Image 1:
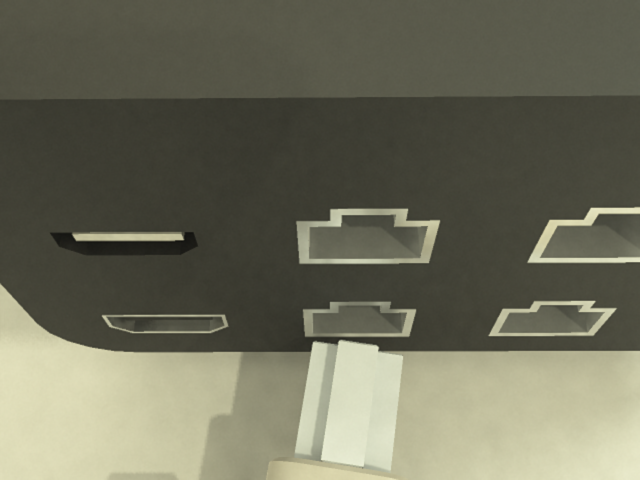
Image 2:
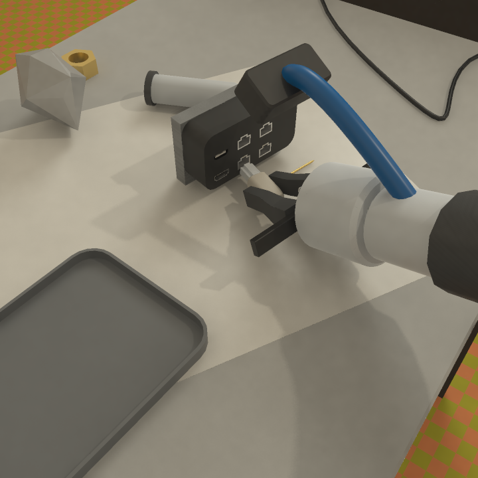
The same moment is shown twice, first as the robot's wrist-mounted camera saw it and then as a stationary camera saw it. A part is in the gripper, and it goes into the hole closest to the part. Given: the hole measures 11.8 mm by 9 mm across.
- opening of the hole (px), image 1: (358, 323)
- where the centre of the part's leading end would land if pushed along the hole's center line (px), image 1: (356, 336)

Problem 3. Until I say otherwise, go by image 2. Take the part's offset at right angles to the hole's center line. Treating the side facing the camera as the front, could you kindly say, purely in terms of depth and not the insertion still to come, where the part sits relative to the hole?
Behind it

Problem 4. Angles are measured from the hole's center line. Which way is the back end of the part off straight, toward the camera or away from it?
Toward the camera, by 3°.

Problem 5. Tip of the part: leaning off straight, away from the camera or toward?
Away
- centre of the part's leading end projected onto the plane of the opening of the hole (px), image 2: (243, 166)
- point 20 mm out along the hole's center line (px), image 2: (260, 174)
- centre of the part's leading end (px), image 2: (245, 168)

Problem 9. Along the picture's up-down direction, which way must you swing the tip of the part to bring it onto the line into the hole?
Downward

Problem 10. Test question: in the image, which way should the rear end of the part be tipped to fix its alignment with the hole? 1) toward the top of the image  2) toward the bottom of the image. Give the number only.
1
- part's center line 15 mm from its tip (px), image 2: (255, 179)
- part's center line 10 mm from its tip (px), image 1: (346, 430)
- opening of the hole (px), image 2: (243, 162)
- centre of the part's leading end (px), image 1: (357, 354)
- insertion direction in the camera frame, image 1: [0.00, -0.87, 0.49]
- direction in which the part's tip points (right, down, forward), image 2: [-0.54, -0.66, 0.52]

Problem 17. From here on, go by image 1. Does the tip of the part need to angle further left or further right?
Further left

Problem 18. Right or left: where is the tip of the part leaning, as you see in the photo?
right
